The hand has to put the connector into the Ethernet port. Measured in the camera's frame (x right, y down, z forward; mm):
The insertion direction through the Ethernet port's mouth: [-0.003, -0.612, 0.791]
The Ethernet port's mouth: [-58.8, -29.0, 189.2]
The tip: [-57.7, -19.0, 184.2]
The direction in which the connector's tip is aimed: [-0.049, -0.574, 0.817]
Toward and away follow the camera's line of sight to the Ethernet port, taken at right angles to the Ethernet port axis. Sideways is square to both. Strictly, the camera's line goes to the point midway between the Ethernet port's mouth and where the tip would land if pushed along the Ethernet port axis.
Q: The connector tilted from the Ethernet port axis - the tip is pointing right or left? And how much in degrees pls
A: 1° left

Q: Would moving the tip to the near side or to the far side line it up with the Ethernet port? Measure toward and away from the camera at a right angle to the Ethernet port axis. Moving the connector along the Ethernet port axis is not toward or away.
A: near side

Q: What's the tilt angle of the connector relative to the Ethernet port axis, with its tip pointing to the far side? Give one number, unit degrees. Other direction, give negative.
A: 4

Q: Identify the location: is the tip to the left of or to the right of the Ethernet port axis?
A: right
